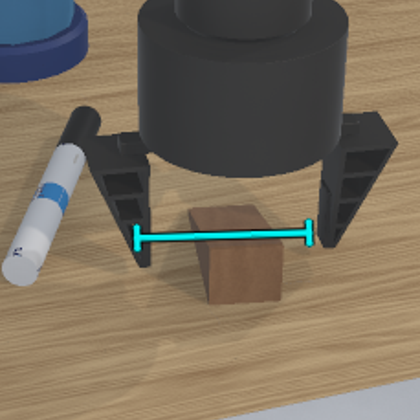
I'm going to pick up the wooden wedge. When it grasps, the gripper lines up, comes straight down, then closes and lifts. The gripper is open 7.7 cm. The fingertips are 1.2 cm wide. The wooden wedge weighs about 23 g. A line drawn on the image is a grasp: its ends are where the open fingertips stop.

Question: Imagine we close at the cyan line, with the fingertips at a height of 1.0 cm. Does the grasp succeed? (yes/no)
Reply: yes
